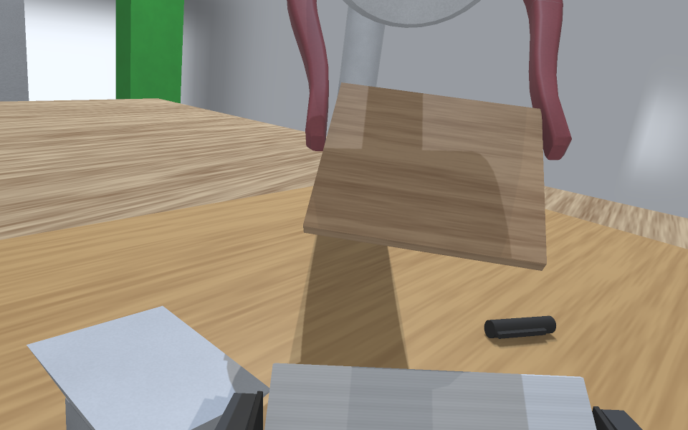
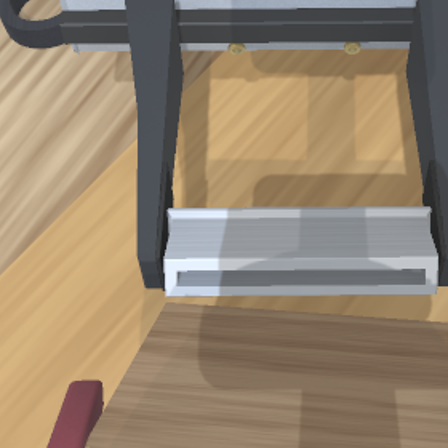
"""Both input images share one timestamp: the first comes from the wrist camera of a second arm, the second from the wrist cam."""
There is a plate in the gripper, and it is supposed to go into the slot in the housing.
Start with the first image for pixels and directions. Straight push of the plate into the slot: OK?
No. Swing the plate's rear end 9° left and 4° away from the camera, pivoting on its leading end. Shift the plate 1.1 mm left and 6.6 mm away from the camera. Then push it straight in.
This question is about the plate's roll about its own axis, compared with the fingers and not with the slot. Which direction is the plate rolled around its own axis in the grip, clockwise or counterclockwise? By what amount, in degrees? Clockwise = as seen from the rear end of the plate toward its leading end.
0°
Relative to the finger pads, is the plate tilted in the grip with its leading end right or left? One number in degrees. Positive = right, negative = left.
-8
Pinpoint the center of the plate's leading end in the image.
[421, 248]
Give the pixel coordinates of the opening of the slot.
[424, 378]
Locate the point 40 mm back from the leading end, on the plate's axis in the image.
[436, 119]
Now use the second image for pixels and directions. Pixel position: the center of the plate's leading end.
[304, 319]
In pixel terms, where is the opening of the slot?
[301, 277]
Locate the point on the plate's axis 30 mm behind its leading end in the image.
[282, 406]
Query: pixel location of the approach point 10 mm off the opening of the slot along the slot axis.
[302, 302]
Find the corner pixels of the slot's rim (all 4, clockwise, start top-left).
[176, 270], [425, 269], [425, 284], [177, 286]
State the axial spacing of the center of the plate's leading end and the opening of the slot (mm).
27.3 mm
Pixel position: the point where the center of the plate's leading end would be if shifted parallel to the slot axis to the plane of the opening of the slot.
[301, 250]
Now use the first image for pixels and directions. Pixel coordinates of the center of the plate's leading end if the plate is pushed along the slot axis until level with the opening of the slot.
[429, 364]
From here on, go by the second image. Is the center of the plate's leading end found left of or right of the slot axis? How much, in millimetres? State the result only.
Right, 0.3 mm
